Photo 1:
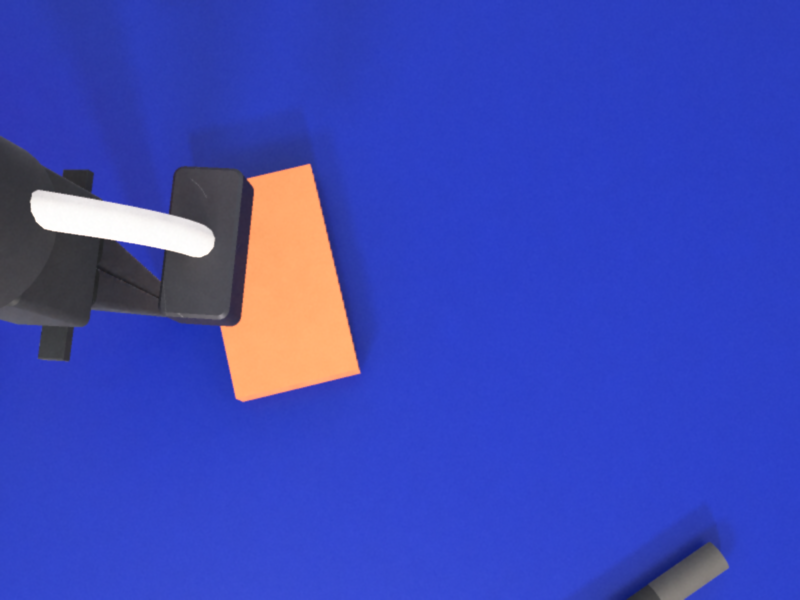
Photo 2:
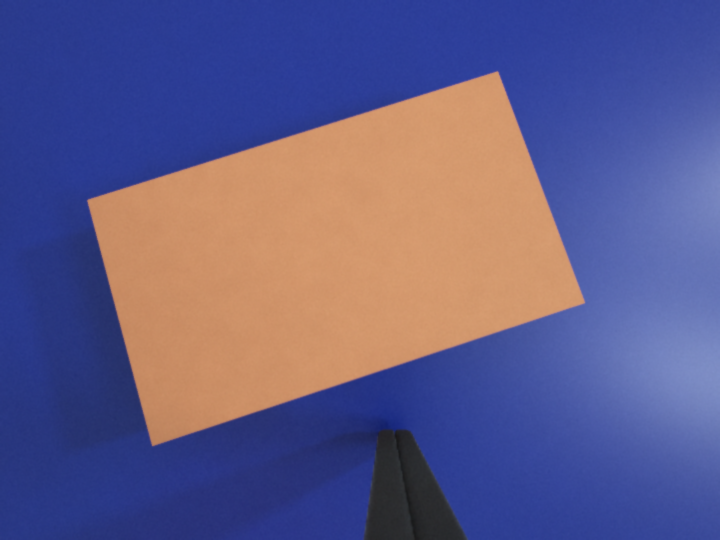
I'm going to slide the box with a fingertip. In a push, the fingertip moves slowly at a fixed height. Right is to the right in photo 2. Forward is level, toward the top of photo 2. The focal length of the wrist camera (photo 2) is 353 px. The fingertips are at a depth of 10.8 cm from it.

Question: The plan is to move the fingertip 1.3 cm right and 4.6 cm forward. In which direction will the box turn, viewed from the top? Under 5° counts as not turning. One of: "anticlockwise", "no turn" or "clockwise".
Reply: anticlockwise

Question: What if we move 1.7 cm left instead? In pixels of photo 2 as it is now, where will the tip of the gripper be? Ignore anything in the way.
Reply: (338, 438)
